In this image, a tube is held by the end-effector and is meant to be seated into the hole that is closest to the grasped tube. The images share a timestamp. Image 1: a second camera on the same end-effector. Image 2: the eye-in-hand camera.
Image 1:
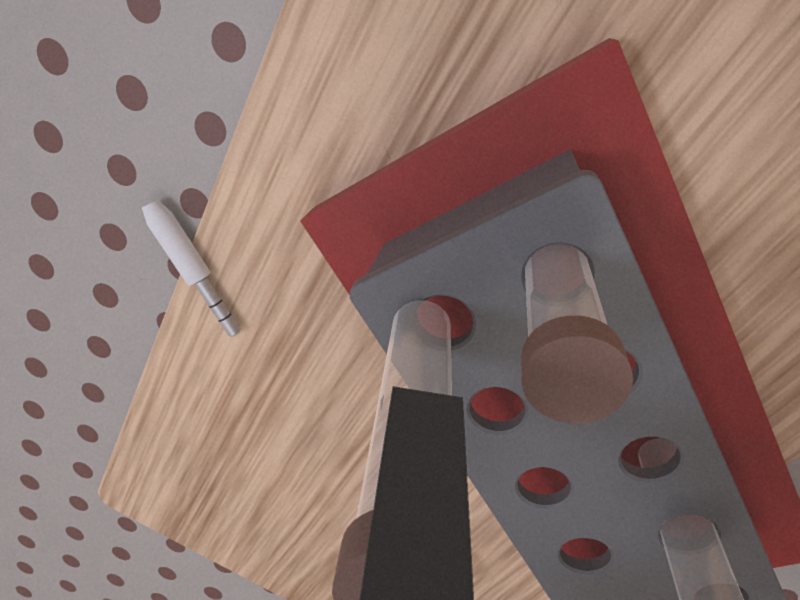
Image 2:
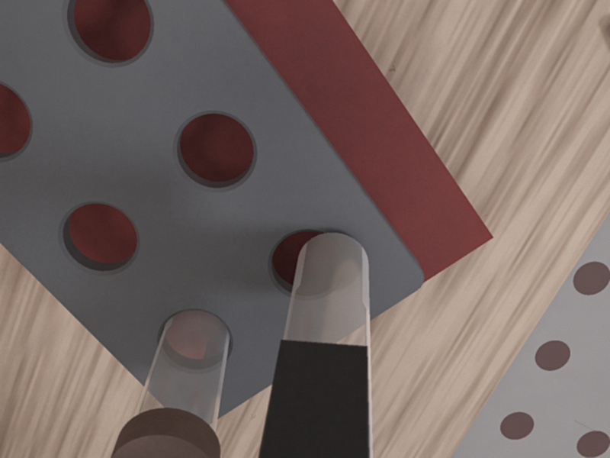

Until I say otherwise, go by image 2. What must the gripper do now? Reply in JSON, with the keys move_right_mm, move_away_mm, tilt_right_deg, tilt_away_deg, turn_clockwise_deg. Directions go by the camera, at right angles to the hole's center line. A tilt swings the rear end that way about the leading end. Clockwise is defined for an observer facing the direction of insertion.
{"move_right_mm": -6.6, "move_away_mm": 0.5, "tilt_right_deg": 6, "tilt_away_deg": -3, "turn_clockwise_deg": 0}
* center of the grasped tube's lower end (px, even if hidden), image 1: [421, 324]
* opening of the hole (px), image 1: [443, 323]
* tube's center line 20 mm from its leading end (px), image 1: [418, 358]
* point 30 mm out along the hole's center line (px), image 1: [430, 381]
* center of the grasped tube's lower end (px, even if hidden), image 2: [333, 262]
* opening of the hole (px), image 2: [307, 265]
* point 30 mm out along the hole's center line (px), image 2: [311, 325]
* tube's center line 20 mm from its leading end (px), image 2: [329, 304]
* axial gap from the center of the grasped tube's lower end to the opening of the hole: 1.1 mm
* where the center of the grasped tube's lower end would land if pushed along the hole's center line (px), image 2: [332, 260]
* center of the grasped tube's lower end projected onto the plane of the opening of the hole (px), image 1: [422, 323]

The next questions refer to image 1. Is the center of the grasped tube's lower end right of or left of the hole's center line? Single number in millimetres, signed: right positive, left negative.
-6.3
